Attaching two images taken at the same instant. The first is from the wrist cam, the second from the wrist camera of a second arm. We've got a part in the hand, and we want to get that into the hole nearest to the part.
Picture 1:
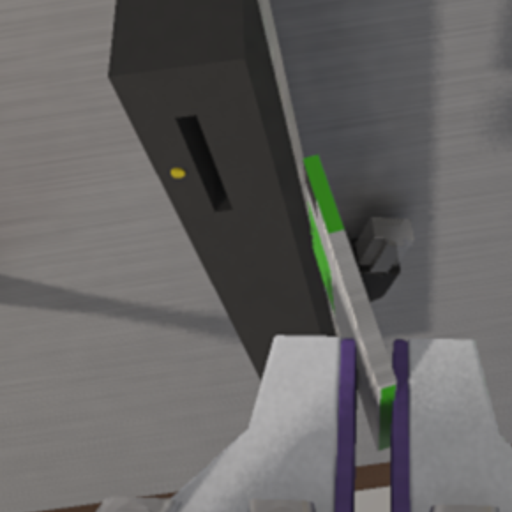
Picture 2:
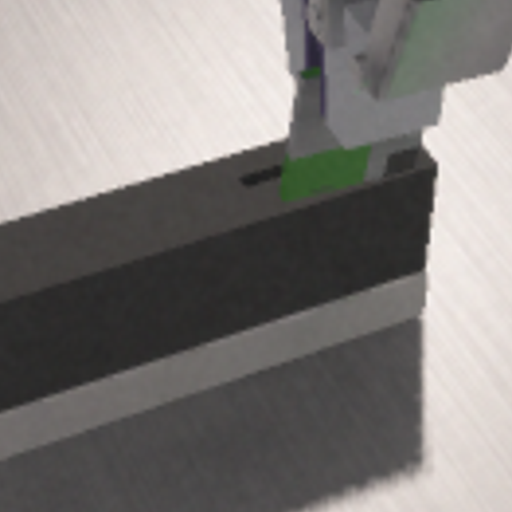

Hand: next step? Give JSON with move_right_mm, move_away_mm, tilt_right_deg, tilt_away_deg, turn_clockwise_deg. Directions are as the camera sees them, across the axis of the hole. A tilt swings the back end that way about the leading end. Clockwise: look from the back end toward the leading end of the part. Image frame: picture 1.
{"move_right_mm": -15.6, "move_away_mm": 2.5, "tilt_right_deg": -11, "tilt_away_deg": 1, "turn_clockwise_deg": -3}
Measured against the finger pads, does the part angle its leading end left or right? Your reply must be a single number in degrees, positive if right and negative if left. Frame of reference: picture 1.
-19
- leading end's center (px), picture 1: (315, 205)
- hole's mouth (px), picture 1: (206, 167)
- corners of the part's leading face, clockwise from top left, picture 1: (302, 157), (317, 153), (326, 245), (313, 248)
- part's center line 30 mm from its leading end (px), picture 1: (380, 405)
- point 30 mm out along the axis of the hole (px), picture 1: (205, 358)
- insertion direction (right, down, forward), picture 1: [-0.11, -0.80, 0.58]
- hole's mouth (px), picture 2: (304, 163)
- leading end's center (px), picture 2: (346, 181)
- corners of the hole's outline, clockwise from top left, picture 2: (238, 177), (362, 139), (369, 149), (244, 188)
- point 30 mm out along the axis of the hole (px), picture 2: (309, 32)
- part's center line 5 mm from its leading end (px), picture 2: (350, 164)
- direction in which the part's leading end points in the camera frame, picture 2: [-0.06, 0.59, 0.80]
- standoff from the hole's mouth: 9.3 mm
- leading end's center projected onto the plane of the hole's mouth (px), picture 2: (344, 220)
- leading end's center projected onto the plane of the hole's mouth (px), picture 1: (310, 153)
